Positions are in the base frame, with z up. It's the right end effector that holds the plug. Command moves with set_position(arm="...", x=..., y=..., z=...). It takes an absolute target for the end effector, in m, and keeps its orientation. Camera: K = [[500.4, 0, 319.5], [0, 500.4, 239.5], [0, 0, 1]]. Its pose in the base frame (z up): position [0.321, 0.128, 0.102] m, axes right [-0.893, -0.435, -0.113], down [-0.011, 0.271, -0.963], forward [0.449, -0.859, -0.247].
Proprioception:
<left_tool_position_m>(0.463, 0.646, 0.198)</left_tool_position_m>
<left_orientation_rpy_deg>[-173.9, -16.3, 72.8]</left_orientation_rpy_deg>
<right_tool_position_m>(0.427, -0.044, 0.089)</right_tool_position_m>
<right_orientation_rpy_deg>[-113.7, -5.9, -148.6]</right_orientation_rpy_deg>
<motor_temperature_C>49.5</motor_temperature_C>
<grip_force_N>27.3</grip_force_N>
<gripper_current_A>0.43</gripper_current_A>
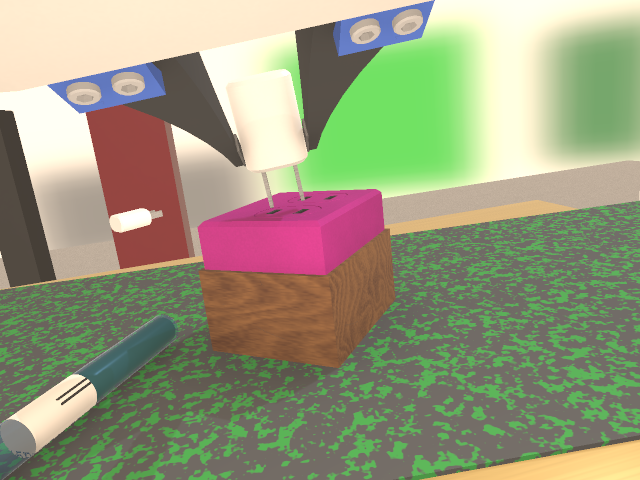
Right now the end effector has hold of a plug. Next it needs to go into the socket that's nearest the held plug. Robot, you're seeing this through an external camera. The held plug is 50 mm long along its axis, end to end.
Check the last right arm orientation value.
[-113.7, -5.9, -148.6]
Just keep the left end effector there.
set_position(arm="left", x=0.463, y=0.646, z=0.198)
